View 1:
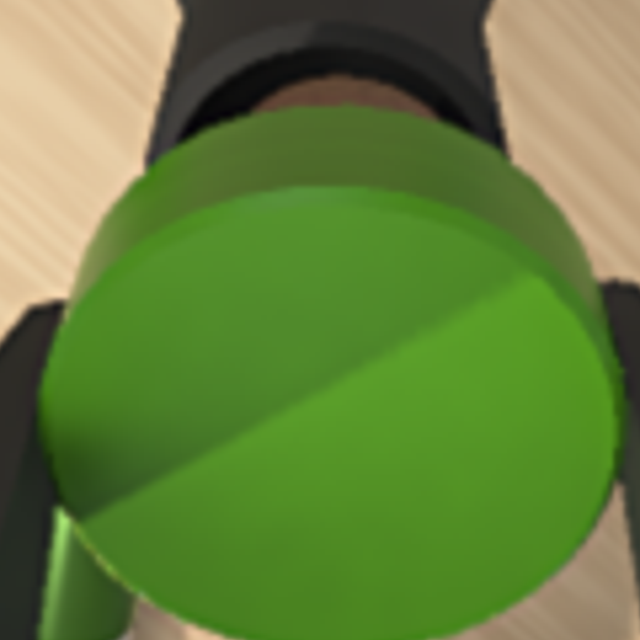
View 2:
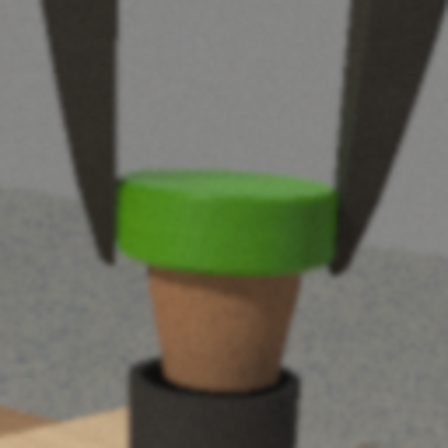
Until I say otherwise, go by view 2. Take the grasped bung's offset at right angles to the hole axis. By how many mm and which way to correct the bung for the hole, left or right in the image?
1 mm left

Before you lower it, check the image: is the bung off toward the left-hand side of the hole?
No

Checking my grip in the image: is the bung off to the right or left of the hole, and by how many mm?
Right, 1 mm
